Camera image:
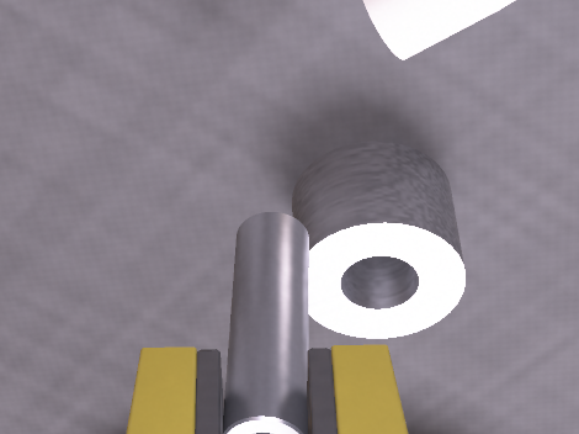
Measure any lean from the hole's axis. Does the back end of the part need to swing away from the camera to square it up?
Yes
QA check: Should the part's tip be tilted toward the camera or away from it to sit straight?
The tip should be tilted 2.6° toward the camera.
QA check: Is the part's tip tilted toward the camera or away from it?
The tip is tilted 2.6° away from the camera.
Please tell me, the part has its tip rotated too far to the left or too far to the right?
Too far to the right.
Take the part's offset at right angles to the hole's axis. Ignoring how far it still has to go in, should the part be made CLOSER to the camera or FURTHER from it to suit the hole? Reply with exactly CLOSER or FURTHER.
FURTHER
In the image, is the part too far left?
Yes
